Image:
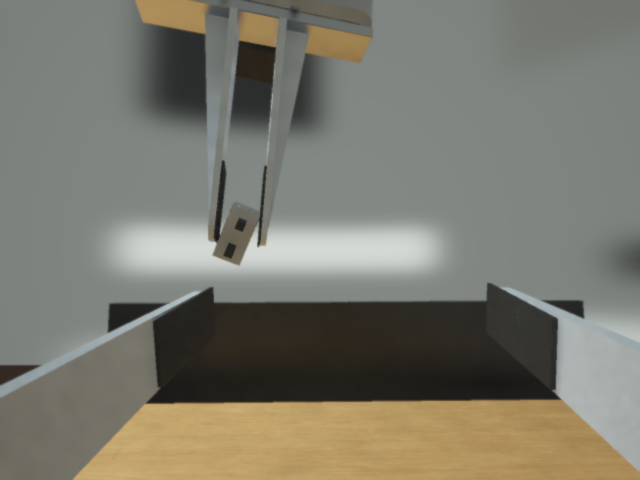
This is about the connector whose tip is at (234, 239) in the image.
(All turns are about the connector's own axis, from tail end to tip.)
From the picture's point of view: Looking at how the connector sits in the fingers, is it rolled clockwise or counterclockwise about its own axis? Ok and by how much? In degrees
Clockwise, 17°
